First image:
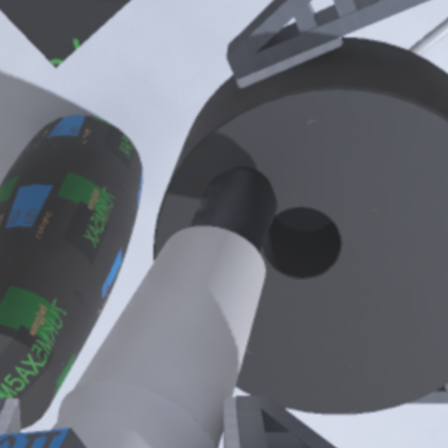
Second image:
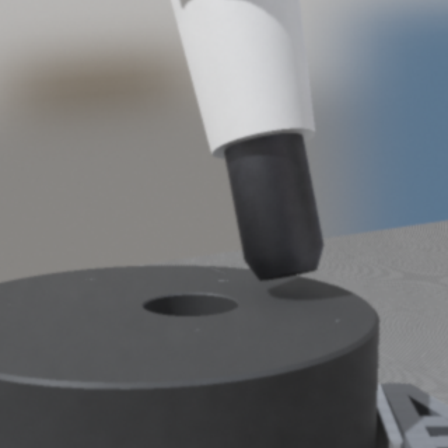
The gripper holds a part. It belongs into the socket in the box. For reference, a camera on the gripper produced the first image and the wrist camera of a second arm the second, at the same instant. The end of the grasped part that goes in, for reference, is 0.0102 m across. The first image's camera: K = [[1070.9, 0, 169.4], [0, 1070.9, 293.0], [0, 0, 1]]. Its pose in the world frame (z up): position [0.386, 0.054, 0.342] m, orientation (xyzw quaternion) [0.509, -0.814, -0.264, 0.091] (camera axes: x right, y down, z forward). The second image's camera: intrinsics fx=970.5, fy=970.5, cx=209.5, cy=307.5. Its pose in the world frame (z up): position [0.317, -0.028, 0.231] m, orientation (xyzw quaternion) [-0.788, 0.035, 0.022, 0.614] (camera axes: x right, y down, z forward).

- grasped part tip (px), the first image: [247, 187]
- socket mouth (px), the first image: [301, 243]
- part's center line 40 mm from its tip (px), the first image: [155, 394]
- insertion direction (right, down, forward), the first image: [0.15, -0.47, 0.87]
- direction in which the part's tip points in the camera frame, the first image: [0.32, -0.68, 0.67]
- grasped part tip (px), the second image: [288, 275]
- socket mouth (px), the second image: [190, 304]
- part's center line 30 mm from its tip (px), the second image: [244, 42]
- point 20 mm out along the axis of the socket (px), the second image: [187, 139]
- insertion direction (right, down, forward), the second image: [0.01, 0.97, 0.25]
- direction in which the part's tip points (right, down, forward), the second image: [0.18, 0.98, -0.04]
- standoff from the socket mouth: 2.8 mm
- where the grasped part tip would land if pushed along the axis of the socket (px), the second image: [288, 297]
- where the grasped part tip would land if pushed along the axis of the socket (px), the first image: [249, 180]
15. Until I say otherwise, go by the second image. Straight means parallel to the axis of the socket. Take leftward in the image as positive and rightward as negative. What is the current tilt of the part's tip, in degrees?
-10.3°
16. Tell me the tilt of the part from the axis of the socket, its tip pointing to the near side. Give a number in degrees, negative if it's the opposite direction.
16.5
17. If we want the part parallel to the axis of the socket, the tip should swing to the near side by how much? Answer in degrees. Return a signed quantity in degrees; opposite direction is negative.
-16.5
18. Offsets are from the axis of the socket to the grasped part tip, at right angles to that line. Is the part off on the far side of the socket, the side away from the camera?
Yes
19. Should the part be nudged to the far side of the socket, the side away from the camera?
No
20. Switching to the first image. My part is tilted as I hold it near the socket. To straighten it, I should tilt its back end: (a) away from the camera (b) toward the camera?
b
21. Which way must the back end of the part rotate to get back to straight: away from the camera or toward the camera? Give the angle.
Toward the camera, 17.2°
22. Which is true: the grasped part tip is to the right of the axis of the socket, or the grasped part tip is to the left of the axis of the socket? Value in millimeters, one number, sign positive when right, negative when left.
-8.9
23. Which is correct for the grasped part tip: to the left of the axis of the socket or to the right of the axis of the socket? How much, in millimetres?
left, 8.9 mm
